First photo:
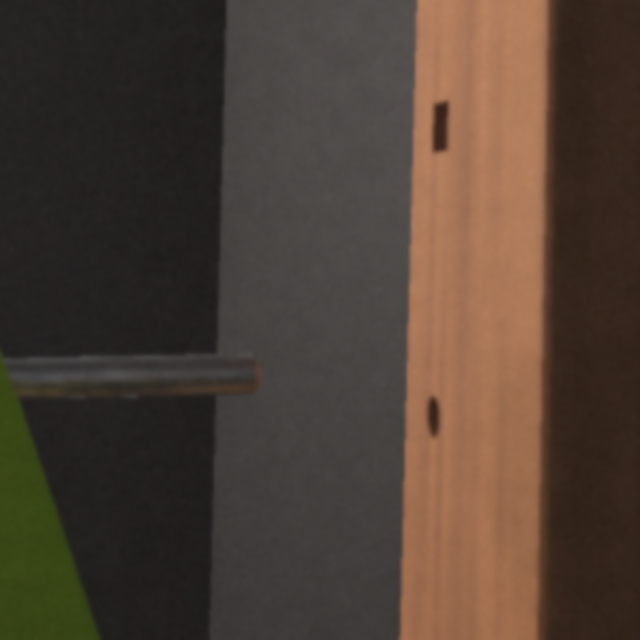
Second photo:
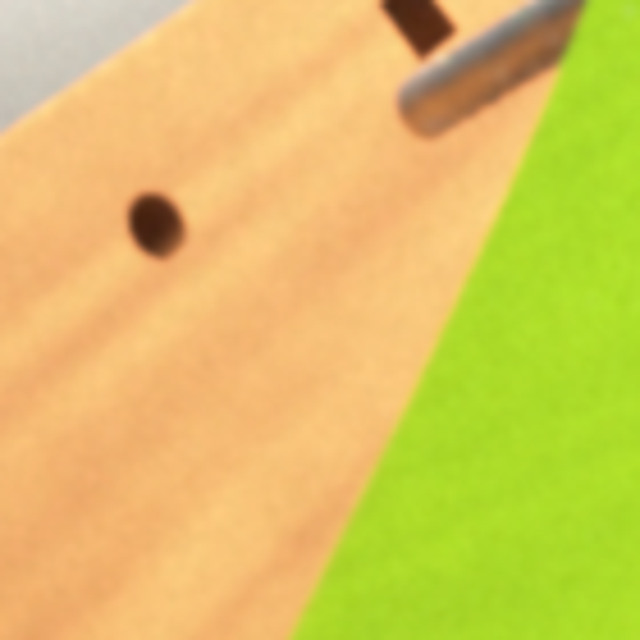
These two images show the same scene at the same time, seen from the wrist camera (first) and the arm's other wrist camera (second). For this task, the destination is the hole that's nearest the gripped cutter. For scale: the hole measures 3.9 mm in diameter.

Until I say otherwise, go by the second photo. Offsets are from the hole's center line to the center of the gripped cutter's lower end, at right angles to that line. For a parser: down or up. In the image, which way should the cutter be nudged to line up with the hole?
up
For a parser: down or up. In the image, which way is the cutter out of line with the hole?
down
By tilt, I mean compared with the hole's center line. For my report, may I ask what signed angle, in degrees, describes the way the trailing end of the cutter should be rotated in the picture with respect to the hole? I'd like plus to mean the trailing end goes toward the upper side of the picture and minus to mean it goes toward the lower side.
+3.9°
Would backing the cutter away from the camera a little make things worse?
Yes
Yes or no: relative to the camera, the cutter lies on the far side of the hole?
Yes
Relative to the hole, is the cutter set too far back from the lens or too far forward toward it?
Too far back from the lens, 3 mm.
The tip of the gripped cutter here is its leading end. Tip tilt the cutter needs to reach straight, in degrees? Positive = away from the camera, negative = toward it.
-4.7°
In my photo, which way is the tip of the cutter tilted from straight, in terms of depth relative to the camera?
Away from the camera
